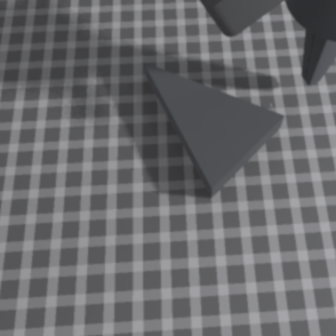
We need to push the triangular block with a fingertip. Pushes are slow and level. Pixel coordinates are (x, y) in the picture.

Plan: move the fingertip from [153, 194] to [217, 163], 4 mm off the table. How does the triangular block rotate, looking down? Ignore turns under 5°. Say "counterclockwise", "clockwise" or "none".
counterclockwise
